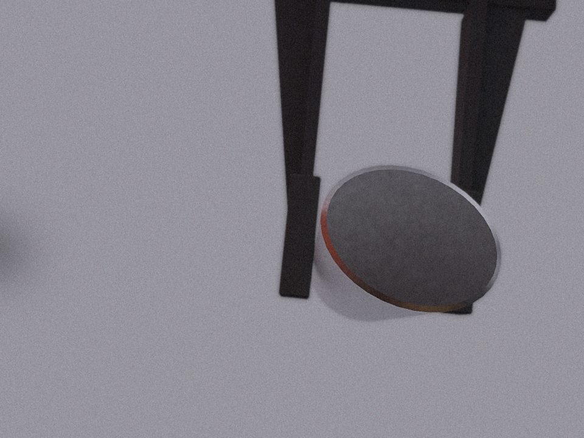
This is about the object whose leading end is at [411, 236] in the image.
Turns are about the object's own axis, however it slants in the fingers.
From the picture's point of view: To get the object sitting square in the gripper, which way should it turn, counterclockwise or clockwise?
counterclockwise

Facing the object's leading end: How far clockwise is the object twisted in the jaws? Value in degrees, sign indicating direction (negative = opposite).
19.4

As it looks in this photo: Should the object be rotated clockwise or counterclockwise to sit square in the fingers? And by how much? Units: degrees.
counterclockwise, 19.4 deg
